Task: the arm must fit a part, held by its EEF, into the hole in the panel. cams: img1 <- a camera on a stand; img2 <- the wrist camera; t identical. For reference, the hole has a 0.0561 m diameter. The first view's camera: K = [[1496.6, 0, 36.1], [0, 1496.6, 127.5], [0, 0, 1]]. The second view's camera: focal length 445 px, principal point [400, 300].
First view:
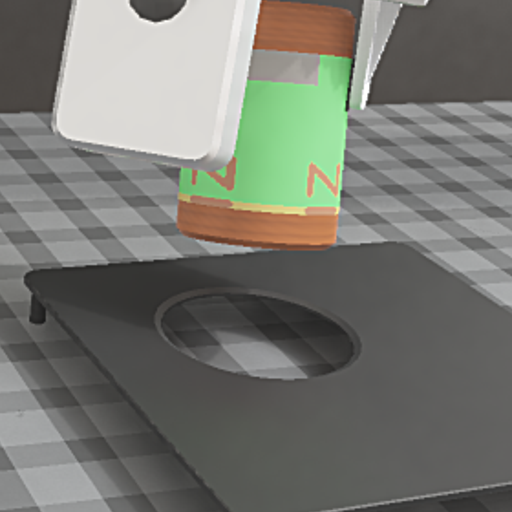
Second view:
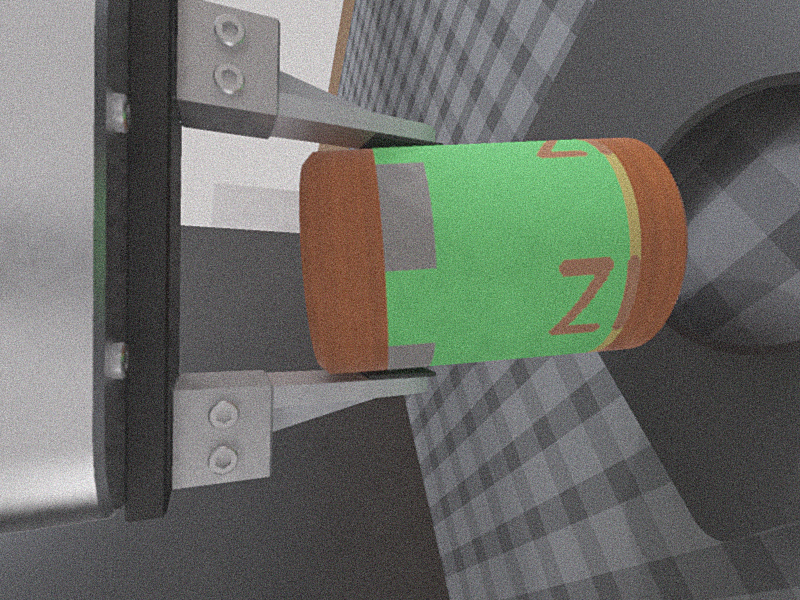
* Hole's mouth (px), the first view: [257, 330]
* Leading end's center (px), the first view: [254, 240]
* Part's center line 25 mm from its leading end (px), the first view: [262, 155]
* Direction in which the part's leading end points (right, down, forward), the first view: [-0.08, 1.00, 0.03]
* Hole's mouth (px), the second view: [739, 220]
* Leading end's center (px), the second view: [620, 245]
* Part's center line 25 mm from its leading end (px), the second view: [513, 252]
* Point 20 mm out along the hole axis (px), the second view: [674, 212]
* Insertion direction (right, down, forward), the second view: [0.94, 0.02, 0.35]
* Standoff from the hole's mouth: 22.9 mm
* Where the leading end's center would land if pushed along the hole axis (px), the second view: [691, 251]
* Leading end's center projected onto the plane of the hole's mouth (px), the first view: [244, 311]
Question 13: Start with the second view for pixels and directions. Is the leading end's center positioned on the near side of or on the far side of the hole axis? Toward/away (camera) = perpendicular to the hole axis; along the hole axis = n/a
Far side
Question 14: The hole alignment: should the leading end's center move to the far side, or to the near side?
Near side
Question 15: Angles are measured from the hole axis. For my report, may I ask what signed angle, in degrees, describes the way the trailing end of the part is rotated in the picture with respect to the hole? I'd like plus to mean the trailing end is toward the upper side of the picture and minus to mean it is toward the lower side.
-8°
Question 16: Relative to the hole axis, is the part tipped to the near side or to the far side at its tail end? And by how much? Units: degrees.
14° to the far side
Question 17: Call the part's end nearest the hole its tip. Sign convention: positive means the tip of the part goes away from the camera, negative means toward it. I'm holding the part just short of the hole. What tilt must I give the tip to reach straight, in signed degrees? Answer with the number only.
14
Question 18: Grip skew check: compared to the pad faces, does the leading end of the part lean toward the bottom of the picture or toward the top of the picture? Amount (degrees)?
6° up
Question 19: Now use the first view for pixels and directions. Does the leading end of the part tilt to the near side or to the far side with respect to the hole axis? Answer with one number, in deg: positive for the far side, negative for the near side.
-16
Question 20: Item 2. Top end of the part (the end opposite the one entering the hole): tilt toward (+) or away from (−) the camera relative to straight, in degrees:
-16°
